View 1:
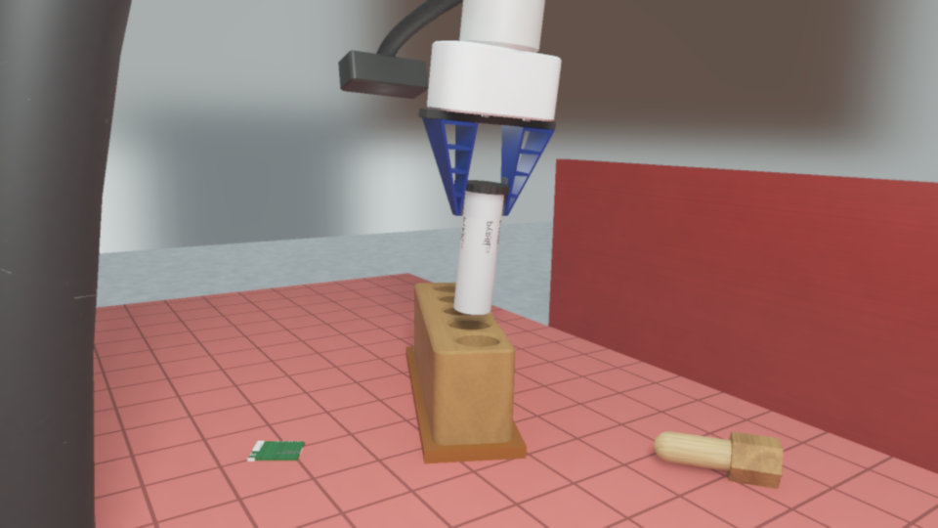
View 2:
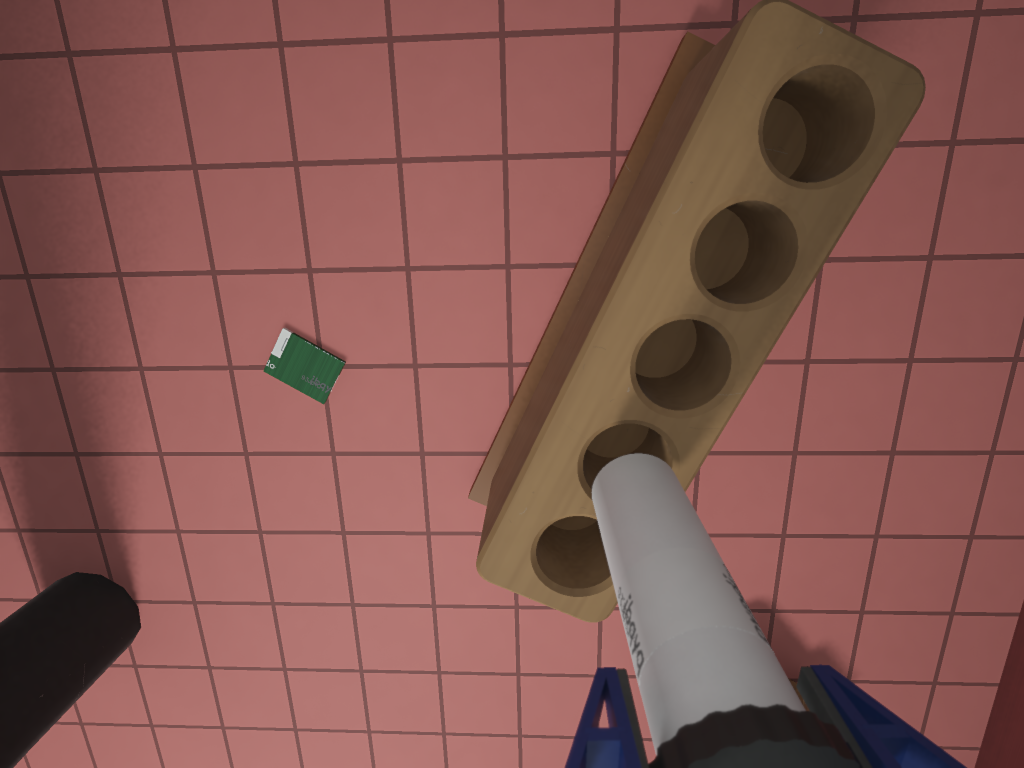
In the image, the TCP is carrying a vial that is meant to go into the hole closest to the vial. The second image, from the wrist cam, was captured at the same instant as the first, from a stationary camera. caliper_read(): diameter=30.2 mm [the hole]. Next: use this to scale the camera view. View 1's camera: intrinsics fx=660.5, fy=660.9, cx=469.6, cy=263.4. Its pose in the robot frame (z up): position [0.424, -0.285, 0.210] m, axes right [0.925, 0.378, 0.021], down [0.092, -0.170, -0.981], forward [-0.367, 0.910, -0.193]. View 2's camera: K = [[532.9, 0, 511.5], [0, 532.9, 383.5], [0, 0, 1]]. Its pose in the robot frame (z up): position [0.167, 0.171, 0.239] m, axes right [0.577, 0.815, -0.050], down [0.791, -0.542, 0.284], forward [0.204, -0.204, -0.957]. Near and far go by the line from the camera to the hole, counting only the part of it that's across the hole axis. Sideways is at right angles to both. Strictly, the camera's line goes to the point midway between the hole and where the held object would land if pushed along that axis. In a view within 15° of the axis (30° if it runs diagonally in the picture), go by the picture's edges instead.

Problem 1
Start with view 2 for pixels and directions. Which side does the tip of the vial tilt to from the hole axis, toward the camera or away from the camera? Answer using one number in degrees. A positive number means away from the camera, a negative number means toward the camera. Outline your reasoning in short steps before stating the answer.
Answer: Tip at (634, 489)
50 mm back along its center line: (680, 607)
If it were straight, that would be at (671, 593)
The difference has a component of 16.3 px away from the camera
At about 3.7 px/mm, that's 16.3 / 3.7 = 4.4 mm
Its rear end leans asin(4.4 / 50) = 5° that way, so its tip points toward the camera
So: -5
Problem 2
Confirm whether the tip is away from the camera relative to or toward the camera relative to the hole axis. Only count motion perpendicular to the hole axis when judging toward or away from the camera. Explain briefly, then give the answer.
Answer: View 2: tip at (634, 489), hole at (628, 467)
View 1: tip at (472, 309), hole at (469, 323)
Let g be the gap along the axis, d the offset away from view 2's camera, and s the offset to the right in view 2
s ≈ -0.7 mm
In view 2 it looks 7.1 mm out along the axis: 0.45 g + 0.89 d = 7.1
In view 1 it looks 9.7 mm out along the axis: 0.96 g - 0.16 d + 0.23 s = 9.7
Solving: g = 10.7 mm, d = 2.6 mm
So: away
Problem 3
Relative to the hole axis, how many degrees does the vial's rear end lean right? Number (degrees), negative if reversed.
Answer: 1
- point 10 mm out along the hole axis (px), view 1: (469, 310)
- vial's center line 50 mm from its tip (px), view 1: (479, 243)
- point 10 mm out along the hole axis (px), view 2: (633, 481)
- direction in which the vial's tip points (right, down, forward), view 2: [0.00, -0.36, 0.93]
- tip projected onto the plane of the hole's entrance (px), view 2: (628, 474)
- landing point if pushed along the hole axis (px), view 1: (471, 324)
